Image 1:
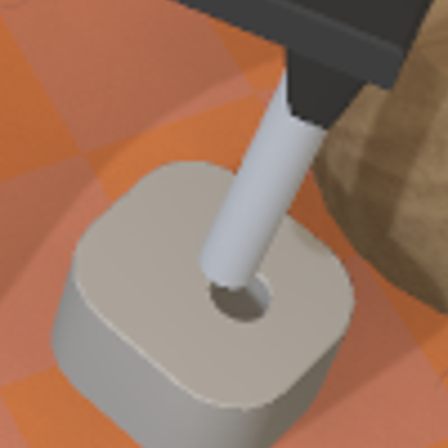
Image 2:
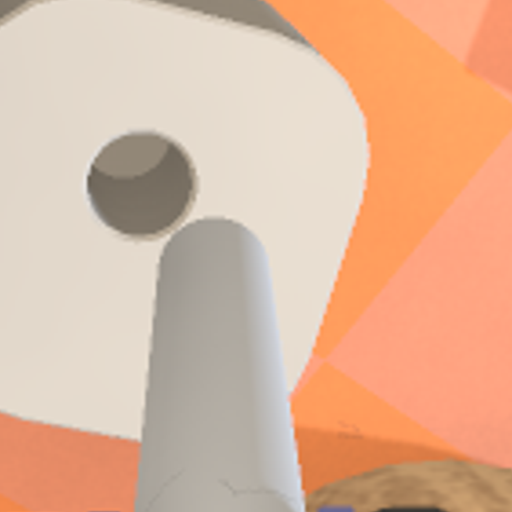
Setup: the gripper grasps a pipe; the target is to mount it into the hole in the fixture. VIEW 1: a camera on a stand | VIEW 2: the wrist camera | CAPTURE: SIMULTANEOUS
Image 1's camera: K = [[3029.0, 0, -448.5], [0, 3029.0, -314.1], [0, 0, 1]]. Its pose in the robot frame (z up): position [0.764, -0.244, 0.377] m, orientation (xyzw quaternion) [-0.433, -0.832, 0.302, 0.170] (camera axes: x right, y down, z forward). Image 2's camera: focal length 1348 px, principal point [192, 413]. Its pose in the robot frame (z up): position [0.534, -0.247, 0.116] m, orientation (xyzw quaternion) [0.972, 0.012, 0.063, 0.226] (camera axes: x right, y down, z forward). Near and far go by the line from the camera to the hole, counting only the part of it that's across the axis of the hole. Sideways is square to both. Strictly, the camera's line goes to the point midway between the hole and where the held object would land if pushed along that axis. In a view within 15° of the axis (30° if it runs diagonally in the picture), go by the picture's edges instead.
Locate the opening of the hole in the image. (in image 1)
[241, 293]
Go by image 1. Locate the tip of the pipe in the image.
[227, 263]
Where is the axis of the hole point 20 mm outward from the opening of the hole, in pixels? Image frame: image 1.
[271, 215]
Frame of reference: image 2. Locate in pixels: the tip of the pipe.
[213, 272]
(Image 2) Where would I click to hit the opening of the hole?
[140, 186]
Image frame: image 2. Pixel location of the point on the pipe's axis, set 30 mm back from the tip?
[218, 471]
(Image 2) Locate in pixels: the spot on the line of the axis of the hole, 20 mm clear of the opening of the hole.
[167, 284]
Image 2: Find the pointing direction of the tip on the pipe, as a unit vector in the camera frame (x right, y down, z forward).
[0.01, -0.41, 0.91]
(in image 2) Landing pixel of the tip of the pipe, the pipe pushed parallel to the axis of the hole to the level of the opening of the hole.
[194, 219]
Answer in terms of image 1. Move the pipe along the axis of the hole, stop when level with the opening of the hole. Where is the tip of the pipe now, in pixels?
[210, 306]
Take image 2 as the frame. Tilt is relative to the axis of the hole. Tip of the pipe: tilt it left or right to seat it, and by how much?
Left by 6.1°
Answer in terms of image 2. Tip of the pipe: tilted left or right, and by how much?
Right by 6.1°
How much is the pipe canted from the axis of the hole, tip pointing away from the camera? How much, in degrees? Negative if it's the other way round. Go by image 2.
4.5
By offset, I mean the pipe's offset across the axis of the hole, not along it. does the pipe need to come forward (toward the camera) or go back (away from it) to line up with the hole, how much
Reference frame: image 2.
forward, 4 mm
